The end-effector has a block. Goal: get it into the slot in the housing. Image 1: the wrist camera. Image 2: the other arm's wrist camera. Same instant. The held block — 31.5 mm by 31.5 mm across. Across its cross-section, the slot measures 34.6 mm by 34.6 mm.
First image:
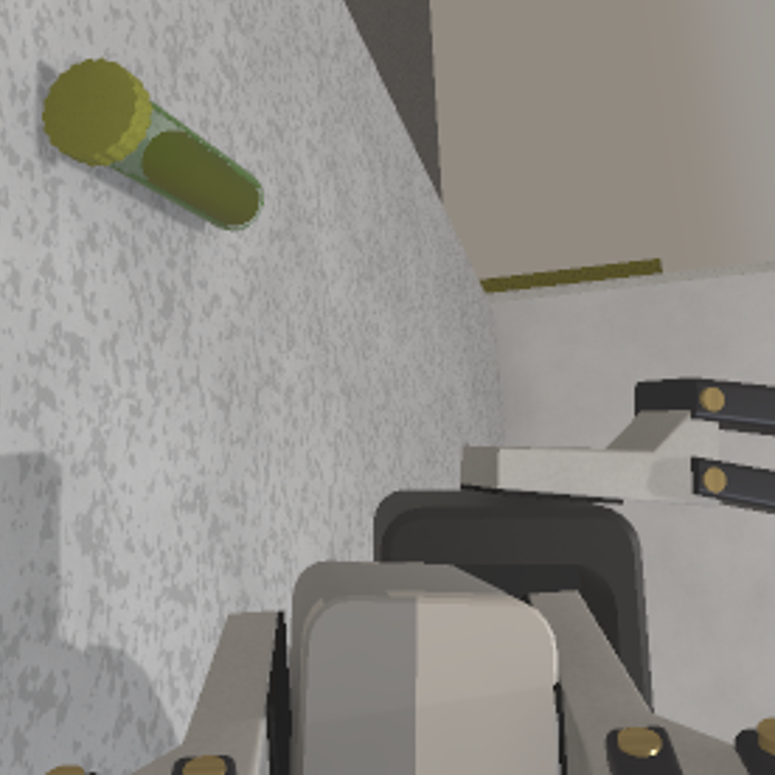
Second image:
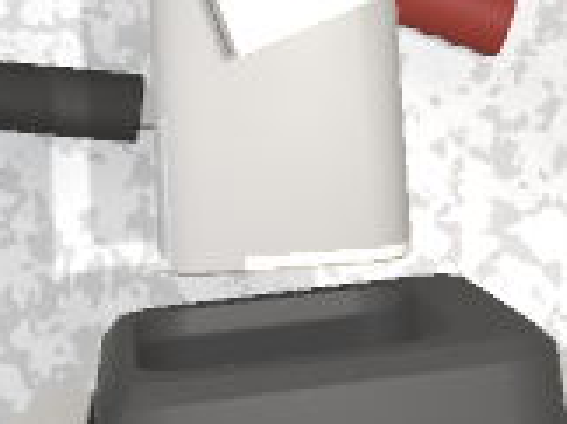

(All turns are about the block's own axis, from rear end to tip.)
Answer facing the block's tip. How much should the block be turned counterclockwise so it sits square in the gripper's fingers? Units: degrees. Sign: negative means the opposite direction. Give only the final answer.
-5.6
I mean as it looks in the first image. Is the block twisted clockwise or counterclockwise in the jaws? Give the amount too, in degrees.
5.6° clockwise
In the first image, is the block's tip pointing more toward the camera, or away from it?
away
